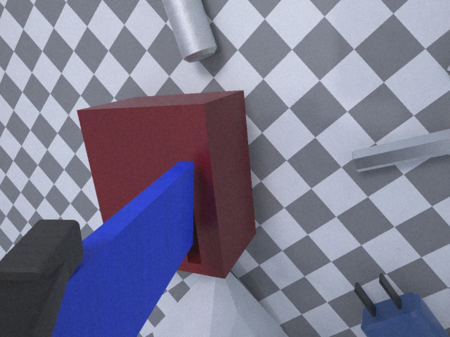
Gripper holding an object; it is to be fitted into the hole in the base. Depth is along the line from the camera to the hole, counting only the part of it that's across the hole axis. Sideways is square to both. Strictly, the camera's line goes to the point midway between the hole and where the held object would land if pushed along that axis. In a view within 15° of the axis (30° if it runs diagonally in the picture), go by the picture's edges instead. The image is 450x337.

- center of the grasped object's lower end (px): (186, 203)
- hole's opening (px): (189, 227)
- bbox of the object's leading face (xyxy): [179, 160, 194, 243]
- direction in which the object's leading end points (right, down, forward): [0.22, -0.30, 0.93]
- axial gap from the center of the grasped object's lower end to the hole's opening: 6.0 mm
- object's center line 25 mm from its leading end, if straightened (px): (150, 232)
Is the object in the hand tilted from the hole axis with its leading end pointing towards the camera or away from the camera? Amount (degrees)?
10 degrees away
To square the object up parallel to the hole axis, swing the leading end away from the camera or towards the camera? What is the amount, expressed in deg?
10 degrees towards
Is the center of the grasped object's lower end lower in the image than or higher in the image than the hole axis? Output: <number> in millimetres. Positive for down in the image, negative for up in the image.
-8.1
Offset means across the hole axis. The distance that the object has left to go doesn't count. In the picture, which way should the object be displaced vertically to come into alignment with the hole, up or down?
Down
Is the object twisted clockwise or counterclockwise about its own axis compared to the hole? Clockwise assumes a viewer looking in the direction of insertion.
clockwise
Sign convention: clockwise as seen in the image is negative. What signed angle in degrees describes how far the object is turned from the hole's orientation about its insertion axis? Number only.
-8
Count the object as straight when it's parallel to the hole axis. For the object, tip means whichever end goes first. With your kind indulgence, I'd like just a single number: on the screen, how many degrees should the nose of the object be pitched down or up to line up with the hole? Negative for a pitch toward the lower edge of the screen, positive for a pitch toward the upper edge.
-6°
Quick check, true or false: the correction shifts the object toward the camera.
False
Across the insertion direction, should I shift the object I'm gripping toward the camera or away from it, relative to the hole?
I should shift it away from the camera.
